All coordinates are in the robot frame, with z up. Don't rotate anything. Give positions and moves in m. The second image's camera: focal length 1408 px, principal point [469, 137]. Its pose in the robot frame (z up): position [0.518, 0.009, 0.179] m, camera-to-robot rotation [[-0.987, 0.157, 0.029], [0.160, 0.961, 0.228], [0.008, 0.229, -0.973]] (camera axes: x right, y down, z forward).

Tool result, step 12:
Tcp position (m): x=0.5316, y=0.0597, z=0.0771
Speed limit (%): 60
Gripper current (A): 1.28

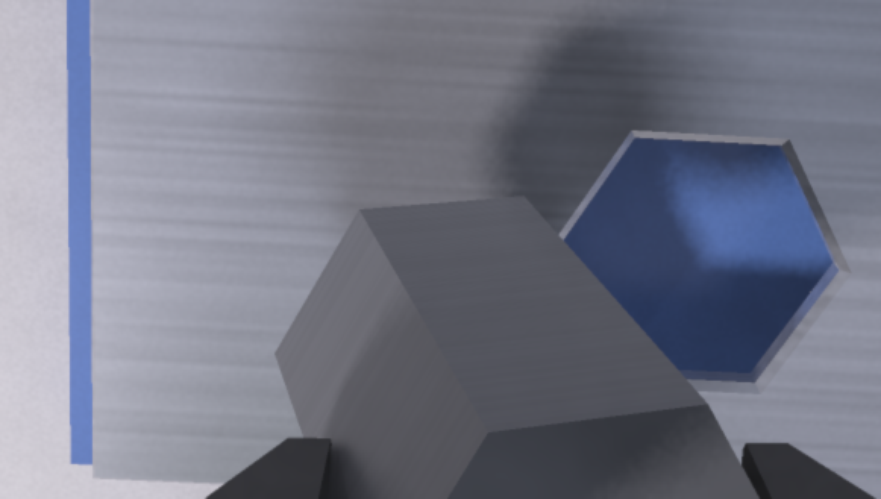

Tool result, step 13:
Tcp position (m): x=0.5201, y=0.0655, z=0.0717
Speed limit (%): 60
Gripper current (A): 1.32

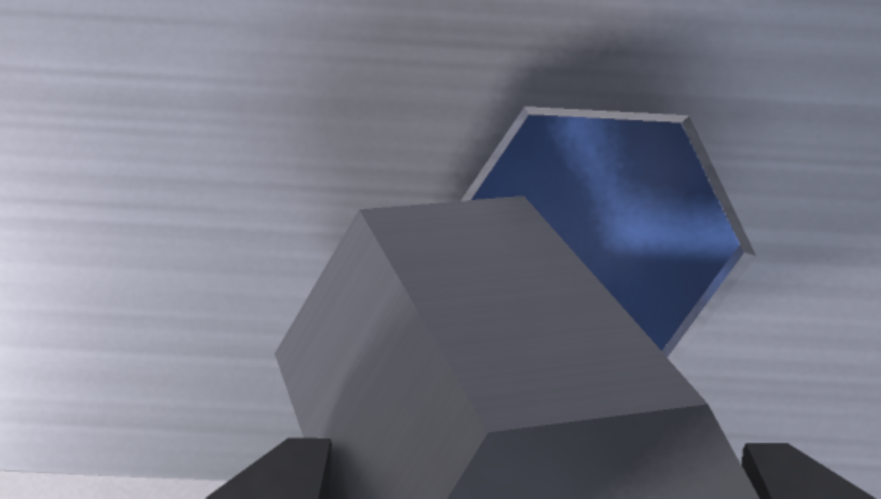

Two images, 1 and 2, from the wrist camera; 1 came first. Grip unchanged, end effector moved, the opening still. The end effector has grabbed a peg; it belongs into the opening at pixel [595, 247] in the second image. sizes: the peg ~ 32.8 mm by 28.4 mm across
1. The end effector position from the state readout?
x=0.5201, y=0.0655, z=0.0717

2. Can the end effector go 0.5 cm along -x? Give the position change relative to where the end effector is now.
x=-0.0050, y=0.0000, z=0.0000

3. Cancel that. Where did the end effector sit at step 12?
x=0.5316, y=0.0597, z=0.0771

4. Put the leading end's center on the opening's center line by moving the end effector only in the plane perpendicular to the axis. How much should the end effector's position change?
x=-0.0175, y=-0.0010, z=0.0000
